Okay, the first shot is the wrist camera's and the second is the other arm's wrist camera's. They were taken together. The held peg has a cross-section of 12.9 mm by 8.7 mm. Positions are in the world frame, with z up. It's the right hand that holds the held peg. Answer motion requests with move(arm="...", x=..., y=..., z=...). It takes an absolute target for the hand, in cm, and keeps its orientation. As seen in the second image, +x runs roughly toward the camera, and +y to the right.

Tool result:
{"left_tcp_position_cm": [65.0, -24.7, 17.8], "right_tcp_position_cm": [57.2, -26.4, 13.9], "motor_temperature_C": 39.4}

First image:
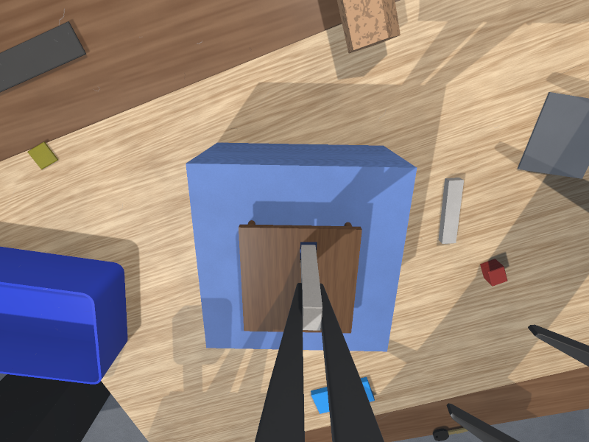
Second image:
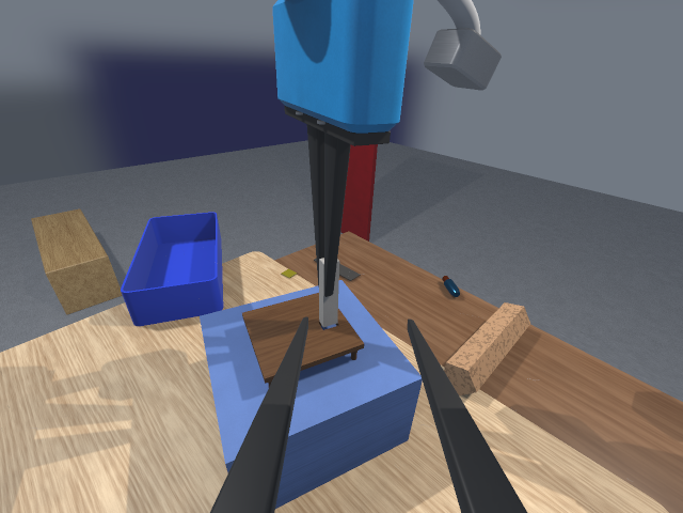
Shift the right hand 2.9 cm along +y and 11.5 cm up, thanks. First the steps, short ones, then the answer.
Now at [57.2, -26.4, 13.9]
Move by [0.0, 2.9, 11.5]
x: 57.2 + 0.0 = 57.2
y: -26.4 + 2.9 = -23.5
z: 13.9 + 11.5 = 25.4
So: move(arm="right", x=57.2, y=-23.5, z=25.4)
